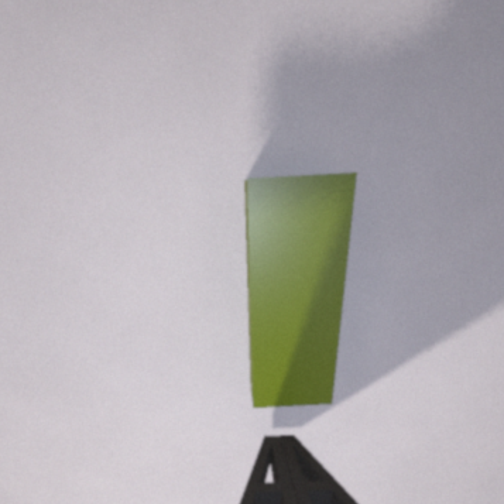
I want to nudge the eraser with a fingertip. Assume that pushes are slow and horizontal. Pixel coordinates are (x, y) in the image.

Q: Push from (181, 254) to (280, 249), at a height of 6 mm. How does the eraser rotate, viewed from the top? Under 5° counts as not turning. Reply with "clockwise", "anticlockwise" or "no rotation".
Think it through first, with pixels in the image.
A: In the image, it goes mostly right.
The center of mass is at (292, 302).
The push's line passes above the center of mass.
Pushing right, above the center of mass, turns it clockwise.
Answer: clockwise
